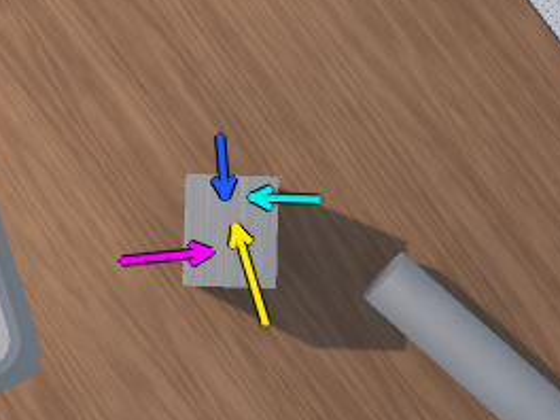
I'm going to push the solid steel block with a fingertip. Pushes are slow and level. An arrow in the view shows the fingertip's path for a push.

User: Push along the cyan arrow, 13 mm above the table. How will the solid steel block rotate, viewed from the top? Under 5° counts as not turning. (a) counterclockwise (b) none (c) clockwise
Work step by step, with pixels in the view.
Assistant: The push goes from (318, 199) to (252, 197).
In the view, it goes mostly left.
The center of mass is at (228, 231).
The push's line passes above the center of mass.
Pushing left, above the center of mass, turns it counterclockwise.
Answer: a
